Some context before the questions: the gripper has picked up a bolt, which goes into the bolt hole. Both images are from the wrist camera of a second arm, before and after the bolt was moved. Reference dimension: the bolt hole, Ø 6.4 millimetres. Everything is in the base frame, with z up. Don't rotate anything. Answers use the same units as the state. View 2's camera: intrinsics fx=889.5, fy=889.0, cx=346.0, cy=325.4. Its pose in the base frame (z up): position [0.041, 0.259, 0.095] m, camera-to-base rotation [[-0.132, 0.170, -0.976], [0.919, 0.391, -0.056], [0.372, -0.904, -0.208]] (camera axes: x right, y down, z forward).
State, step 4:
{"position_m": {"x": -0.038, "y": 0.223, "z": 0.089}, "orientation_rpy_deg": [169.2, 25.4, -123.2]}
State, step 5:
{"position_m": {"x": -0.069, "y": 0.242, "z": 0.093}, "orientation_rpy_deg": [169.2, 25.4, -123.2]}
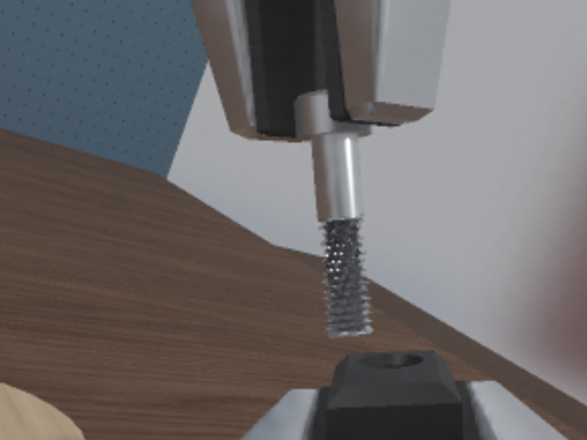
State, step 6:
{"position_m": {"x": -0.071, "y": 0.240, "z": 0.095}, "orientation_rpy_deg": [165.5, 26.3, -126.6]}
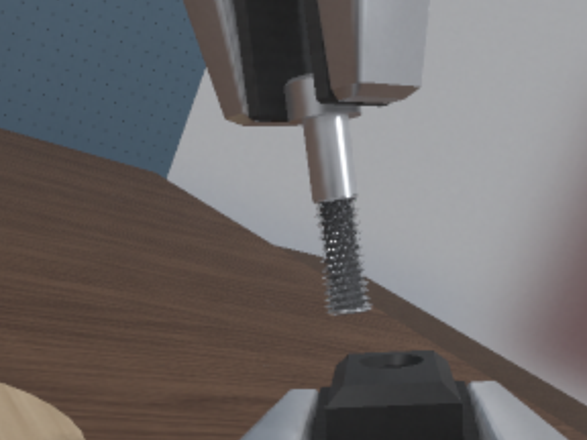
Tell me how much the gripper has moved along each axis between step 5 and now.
{"x": -0.002, "y": -0.002, "z": 0.002}
